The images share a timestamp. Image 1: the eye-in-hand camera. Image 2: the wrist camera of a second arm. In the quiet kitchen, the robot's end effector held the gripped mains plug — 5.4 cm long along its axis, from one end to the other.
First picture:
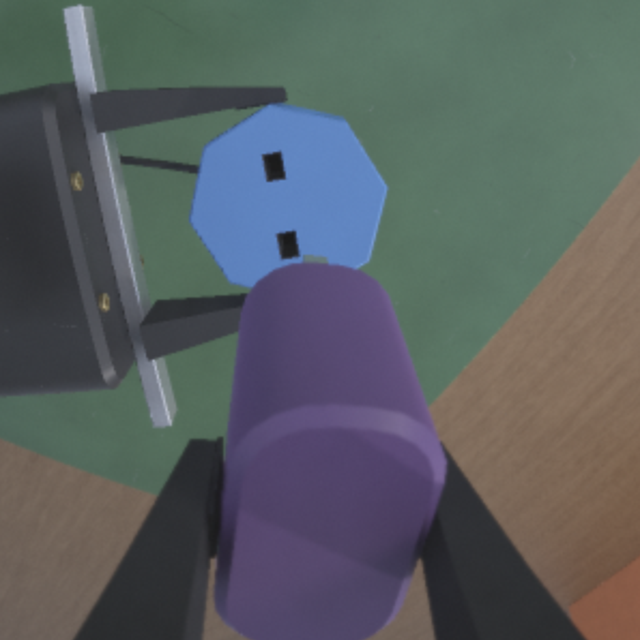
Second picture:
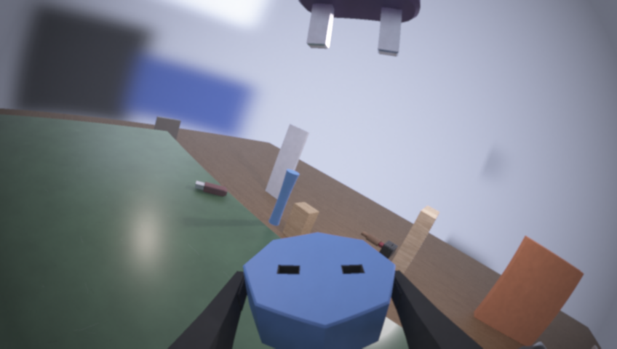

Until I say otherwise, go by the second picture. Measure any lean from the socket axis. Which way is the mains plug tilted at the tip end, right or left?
Left
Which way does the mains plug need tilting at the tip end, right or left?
Right
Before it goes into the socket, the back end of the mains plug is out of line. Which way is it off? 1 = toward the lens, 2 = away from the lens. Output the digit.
2
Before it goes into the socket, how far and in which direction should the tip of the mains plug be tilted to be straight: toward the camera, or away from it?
2.3° away from the camera
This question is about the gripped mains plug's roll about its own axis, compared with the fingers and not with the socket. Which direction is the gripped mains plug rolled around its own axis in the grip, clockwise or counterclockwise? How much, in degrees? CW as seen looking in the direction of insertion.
6.0 degrees clockwise
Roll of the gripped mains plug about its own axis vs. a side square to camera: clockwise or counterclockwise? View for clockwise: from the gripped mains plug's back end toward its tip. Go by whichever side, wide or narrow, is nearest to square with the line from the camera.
clockwise
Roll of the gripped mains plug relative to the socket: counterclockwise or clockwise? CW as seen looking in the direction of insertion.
clockwise
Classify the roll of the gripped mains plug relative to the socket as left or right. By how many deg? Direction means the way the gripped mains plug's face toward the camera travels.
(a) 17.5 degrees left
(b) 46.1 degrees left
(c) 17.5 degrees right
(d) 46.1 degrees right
a
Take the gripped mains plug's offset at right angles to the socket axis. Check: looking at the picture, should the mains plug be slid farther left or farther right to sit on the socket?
Farther left
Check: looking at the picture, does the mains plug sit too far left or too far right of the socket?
Too far right
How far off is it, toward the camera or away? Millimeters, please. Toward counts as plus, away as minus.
-6.1 mm
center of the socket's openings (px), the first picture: [281, 206]
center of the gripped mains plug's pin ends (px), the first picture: [303, 327]
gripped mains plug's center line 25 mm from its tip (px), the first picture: [310, 409]
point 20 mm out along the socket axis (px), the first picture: [278, 222]
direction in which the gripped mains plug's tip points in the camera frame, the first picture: [-0.03, -0.22, 0.97]
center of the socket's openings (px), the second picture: [320, 269]
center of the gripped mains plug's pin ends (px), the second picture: [352, 49]
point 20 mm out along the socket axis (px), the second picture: [322, 217]
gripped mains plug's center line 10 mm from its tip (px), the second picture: [355, 21]
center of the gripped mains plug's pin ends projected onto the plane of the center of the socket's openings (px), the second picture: [343, 261]
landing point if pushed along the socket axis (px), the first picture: [304, 232]
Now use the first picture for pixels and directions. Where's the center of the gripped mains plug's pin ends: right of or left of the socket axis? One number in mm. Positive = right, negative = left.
+6.4
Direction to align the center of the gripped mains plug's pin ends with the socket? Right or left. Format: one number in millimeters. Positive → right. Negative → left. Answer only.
-6.4
